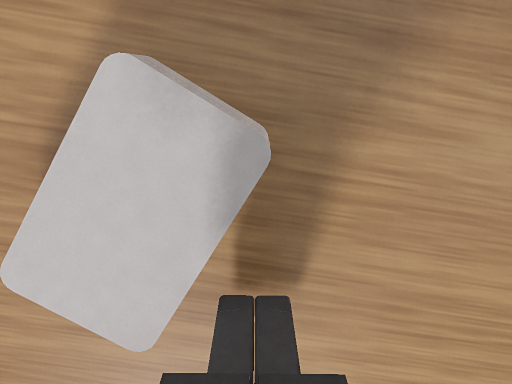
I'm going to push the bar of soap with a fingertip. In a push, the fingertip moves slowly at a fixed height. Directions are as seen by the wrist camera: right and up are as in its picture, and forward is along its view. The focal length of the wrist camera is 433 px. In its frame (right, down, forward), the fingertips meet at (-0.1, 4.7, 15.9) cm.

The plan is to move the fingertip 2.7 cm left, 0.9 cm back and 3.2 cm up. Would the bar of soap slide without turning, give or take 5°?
Yes
